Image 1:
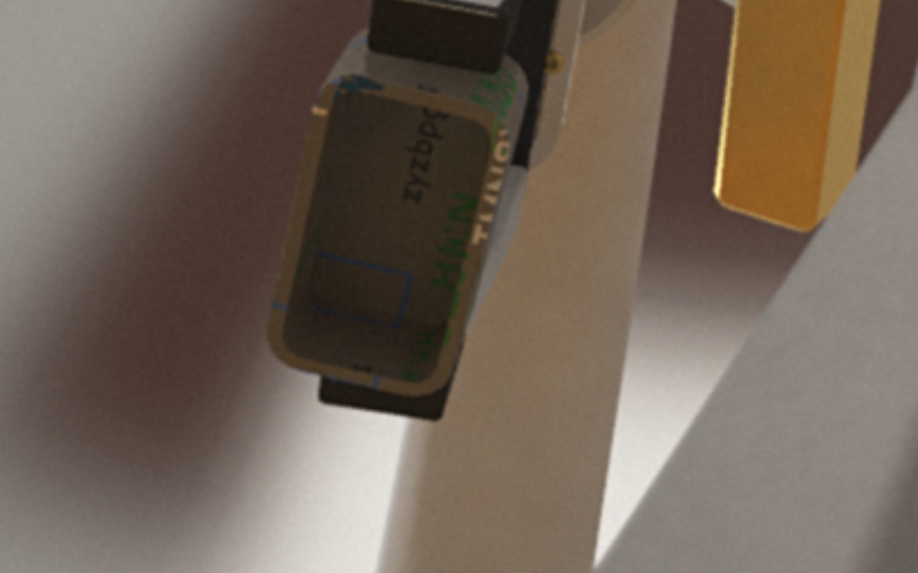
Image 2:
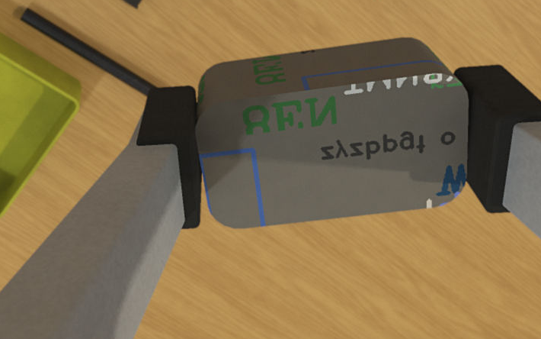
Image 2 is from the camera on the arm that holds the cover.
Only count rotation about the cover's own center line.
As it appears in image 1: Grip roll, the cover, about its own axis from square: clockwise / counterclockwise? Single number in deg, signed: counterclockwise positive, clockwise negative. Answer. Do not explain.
-4

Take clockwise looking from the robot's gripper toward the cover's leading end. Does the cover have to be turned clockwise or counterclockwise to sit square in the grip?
Clockwise

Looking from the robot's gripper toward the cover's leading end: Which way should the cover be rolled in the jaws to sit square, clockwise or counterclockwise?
Clockwise

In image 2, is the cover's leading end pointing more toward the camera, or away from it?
Away
